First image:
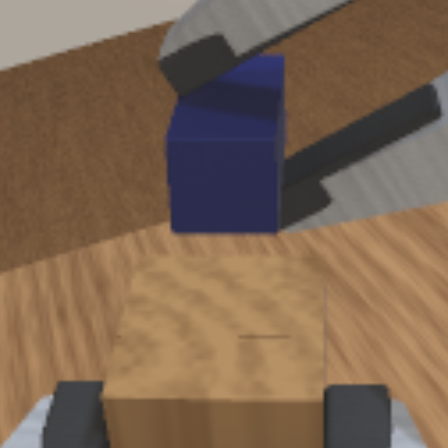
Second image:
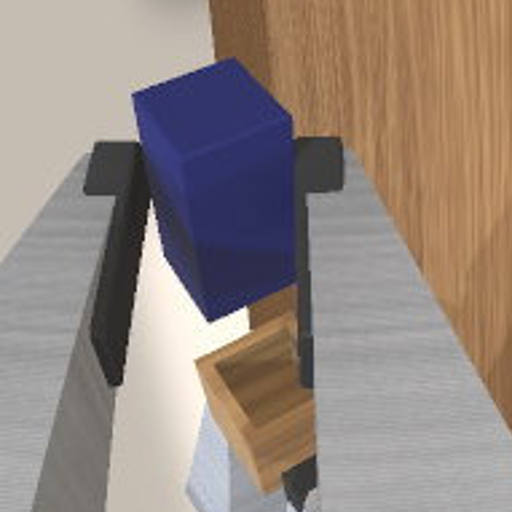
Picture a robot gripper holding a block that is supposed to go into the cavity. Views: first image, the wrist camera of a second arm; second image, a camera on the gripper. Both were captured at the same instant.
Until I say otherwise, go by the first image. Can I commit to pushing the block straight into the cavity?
No. Tilt the block's rear end 3° to the near side, pivoting on its leading end. Move the block 4.3 mm right and 1.5 mm to the far side. Then slide it straight in.
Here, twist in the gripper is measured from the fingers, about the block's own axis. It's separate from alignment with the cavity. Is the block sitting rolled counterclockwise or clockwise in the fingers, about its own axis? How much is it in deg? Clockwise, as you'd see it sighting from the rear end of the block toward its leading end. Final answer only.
counterclockwise, 31°
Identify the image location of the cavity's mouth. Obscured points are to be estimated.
(235, 329)
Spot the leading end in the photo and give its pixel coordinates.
(222, 188)
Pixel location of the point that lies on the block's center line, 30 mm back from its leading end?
(238, 104)
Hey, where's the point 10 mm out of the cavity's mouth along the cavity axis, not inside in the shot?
(241, 280)
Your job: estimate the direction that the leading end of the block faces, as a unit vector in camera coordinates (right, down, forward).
[0.00, 0.47, -0.88]
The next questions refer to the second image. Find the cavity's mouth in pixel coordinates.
(272, 375)
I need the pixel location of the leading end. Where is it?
(230, 270)
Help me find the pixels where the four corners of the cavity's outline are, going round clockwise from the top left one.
(212, 364), (287, 325), (335, 386), (255, 429)
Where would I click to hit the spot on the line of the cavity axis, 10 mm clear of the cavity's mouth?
(267, 346)
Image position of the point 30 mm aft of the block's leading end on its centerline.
(211, 122)
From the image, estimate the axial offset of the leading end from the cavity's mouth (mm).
28.9 mm
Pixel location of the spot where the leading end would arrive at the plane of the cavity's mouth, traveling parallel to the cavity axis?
(250, 365)
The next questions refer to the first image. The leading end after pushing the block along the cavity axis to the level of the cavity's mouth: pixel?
(200, 314)
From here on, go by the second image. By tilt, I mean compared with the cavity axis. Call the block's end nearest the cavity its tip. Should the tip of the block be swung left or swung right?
It should be swung right.
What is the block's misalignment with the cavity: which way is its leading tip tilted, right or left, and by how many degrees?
Left, 3 degrees
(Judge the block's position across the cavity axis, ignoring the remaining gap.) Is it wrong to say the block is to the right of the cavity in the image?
Yes
